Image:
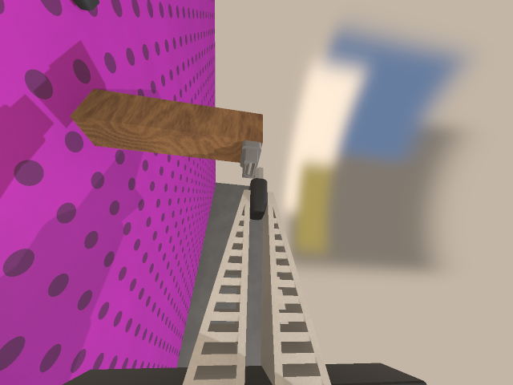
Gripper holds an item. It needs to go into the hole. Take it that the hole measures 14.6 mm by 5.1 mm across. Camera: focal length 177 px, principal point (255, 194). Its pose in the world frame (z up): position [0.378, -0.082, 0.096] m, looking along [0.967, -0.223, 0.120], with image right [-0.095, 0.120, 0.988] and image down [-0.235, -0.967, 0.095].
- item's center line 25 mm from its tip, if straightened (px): (256, 210)
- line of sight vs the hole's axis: 52 degrees
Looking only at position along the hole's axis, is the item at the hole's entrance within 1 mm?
no
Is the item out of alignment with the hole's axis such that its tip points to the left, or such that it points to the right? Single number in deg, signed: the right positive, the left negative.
0
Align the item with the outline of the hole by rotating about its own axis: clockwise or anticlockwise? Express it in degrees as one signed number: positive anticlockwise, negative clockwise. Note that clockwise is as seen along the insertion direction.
0
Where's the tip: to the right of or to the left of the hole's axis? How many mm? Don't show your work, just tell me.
right, 5.2 mm
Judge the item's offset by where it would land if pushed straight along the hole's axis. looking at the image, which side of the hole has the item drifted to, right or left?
right
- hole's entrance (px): (249, 170)
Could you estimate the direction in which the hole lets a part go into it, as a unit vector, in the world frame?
[0.69, 0.72, 0.00]
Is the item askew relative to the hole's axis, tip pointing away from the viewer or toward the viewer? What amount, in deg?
toward, 1 degree
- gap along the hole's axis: 4.0 mm
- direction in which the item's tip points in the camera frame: [0.02, -0.87, 0.49]
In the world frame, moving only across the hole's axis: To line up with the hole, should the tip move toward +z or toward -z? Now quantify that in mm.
-z, 5.0 mm
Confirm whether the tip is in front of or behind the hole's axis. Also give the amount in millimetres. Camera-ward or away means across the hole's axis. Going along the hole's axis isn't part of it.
in front, 1.5 mm
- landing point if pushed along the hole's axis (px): (257, 168)
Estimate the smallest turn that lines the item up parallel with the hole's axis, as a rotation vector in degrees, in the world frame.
[0, 0, -1]
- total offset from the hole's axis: 5.5 mm
